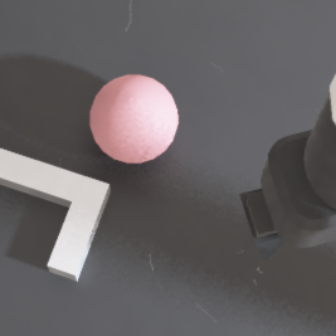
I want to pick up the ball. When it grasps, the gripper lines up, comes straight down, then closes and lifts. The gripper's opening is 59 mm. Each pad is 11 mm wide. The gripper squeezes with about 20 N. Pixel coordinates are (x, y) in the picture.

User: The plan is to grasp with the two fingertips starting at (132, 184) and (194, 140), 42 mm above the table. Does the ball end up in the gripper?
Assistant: No
